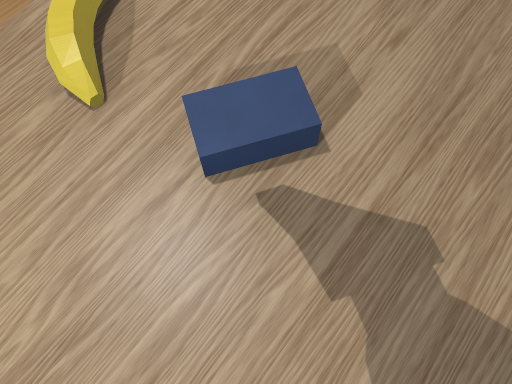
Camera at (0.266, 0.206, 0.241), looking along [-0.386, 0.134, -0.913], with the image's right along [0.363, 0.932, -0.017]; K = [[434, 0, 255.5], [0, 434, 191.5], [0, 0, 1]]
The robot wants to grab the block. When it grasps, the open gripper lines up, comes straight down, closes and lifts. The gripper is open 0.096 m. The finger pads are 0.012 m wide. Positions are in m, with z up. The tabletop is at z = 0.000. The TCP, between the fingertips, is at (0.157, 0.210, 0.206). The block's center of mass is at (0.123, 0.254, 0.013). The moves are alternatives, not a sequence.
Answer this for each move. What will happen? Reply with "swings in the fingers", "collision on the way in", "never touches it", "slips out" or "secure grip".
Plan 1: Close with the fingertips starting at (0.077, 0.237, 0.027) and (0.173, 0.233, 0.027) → never touches it
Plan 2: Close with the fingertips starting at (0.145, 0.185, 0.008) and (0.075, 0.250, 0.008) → slips out
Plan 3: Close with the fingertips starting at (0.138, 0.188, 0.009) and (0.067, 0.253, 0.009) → slips out
